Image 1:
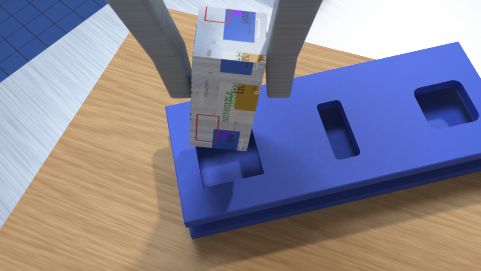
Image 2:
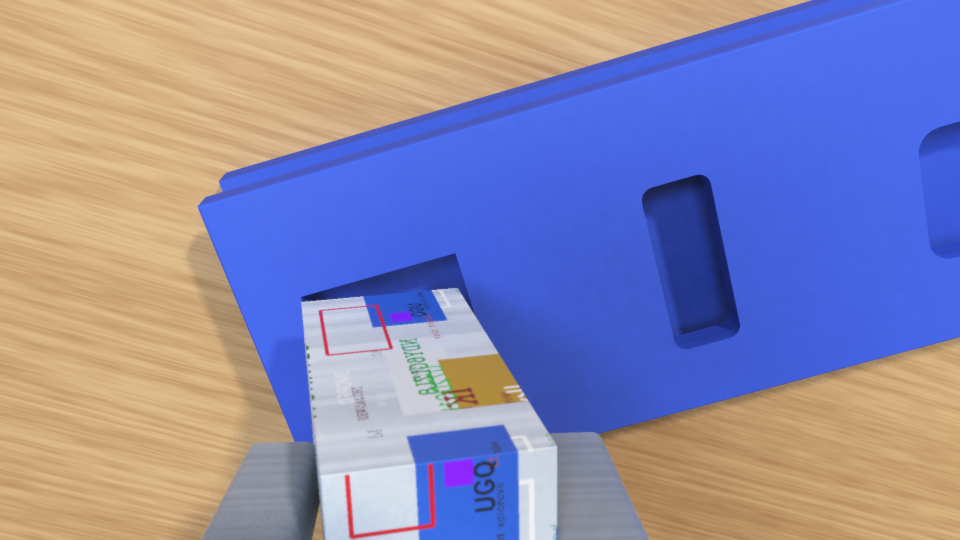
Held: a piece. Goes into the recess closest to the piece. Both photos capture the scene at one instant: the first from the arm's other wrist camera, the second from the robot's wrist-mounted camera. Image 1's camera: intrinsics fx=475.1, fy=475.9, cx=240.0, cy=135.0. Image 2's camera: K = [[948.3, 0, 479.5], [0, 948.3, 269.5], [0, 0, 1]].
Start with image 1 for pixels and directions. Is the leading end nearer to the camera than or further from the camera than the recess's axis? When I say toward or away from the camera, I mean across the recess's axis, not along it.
further
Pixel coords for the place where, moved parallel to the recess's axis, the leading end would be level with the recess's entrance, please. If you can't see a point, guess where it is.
[224, 145]
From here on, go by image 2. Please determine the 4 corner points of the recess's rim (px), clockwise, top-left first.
[300, 297], [455, 253], [499, 392], [352, 432]
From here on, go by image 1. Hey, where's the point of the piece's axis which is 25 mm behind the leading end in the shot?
[224, 89]
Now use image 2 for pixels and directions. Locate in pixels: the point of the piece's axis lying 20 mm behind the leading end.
[401, 420]
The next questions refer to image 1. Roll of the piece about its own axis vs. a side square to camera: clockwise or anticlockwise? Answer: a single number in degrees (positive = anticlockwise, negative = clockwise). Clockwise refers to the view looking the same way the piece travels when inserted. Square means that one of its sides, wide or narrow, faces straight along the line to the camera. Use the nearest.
2
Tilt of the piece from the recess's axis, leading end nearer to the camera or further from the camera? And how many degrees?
1 deg nearer
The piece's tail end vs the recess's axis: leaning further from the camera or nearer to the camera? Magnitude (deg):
1 deg further
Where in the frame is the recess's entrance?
[227, 154]
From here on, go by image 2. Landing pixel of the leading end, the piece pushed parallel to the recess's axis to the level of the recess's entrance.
[390, 321]
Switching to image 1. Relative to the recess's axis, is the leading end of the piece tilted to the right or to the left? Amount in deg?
11 deg left
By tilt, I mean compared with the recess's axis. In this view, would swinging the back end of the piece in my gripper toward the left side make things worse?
No
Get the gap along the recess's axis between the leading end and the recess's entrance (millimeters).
18
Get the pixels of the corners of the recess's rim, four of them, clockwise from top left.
[193, 135], [250, 122], [264, 173], [203, 187]
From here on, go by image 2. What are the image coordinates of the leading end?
[384, 367]
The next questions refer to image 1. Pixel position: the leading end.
[220, 125]
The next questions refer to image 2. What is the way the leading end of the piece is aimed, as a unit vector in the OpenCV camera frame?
[-0.21, -0.28, 0.94]
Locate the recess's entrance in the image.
[402, 345]
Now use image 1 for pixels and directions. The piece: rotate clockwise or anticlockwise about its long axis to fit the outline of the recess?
anticlockwise
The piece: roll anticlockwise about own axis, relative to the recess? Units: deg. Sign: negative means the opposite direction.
-15
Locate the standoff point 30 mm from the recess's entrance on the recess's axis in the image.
[220, 119]
